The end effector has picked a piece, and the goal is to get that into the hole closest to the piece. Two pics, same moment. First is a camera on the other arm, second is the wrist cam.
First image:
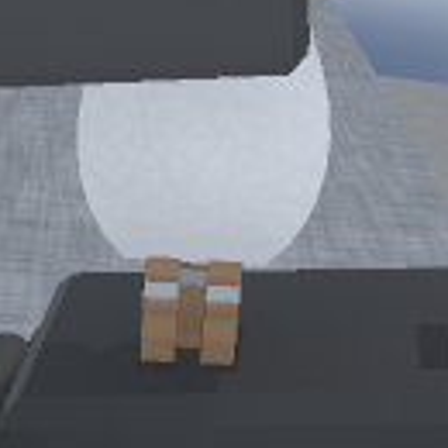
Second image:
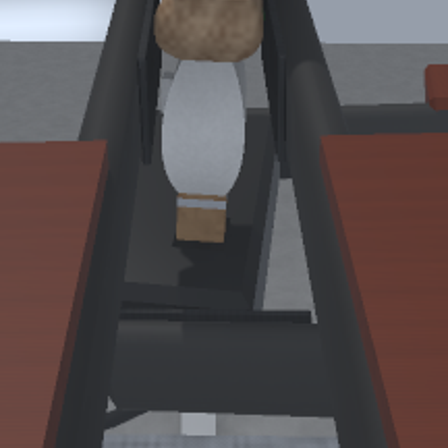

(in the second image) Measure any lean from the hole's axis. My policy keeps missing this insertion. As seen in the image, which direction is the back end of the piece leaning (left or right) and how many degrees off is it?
Right, 4 degrees
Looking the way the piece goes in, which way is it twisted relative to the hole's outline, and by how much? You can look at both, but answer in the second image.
Counterclockwise, 5°
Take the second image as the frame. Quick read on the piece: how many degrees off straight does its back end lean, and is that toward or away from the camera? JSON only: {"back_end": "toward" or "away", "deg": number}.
{"back_end": "away", "deg": 7}
